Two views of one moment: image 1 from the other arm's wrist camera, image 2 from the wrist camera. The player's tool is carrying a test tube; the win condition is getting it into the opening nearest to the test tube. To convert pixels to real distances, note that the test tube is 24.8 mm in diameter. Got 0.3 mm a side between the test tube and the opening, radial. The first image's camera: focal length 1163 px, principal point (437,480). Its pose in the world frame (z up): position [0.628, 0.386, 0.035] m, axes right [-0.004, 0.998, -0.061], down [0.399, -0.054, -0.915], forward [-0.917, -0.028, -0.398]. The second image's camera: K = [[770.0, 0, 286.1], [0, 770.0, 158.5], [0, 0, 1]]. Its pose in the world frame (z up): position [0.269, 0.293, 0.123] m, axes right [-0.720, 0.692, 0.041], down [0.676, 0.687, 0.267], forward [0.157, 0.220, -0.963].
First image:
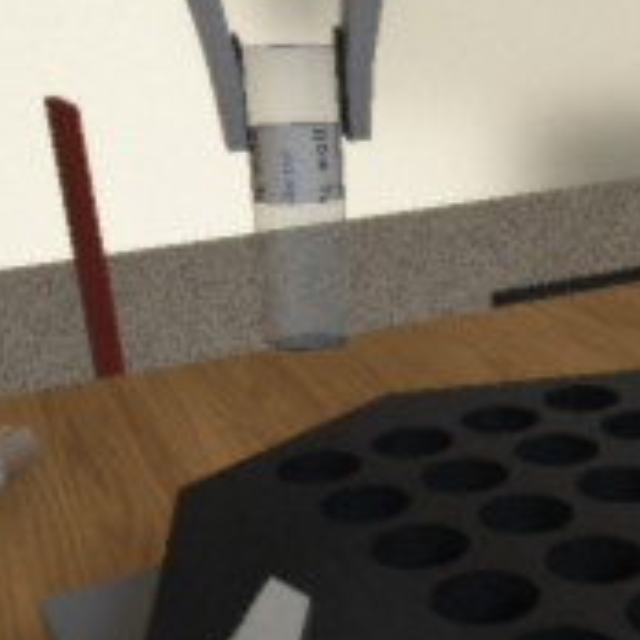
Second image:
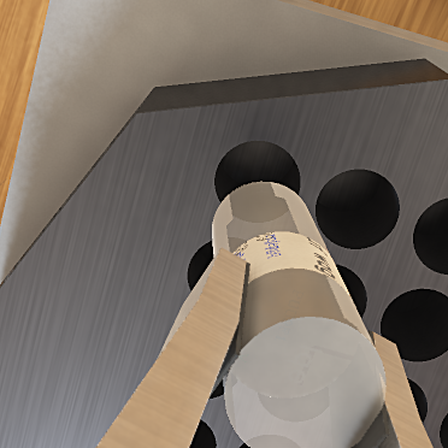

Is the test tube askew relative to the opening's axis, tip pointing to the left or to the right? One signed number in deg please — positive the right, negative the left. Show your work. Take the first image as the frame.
Tip at (308,341)
50 mm back along its center line: (295,154)
If it were straight, that would be at (287,156)
The difference has a component of 8.2 px to the right
At about 3.82 px/mm, that's 8.2 / 3.82 = 2.1 mm
Its back end leans asin(2.1 / 50) = 2° that way, so its tip points to the left
Final answer: -2
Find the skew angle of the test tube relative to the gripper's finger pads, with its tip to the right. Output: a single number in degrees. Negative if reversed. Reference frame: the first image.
-3
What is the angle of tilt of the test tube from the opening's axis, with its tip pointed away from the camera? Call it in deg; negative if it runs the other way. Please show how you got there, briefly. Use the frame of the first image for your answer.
If it were straight, the test tube would be seen about 74° from end-on
It's seen about 78° from end-on
Its back end leans 78 - 74 = 4° further from the camera, so its tip points nearer to the camera
Final answer: -4
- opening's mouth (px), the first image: (318,466)
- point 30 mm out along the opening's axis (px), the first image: (307,367)
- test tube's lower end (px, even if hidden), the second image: (261,228)
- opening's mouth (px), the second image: (257,182)
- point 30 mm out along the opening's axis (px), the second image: (258,216)
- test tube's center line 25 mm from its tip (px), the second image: (272,265)
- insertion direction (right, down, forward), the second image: [-0.04, -0.27, 0.96]
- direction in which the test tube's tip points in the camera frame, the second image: [-0.12, -0.24, 0.96]
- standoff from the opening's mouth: 37.4 mm
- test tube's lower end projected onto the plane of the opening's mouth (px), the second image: (260,183)
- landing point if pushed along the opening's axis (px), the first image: (321,466)
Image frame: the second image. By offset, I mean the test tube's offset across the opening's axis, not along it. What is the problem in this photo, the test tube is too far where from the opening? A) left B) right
B
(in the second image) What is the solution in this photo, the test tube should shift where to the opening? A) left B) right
A
